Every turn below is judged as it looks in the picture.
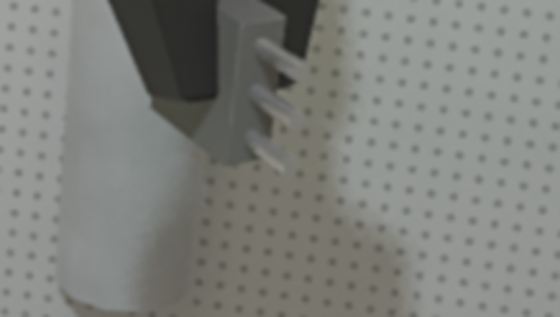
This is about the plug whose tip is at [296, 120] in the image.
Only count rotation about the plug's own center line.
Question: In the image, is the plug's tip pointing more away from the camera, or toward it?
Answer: Toward
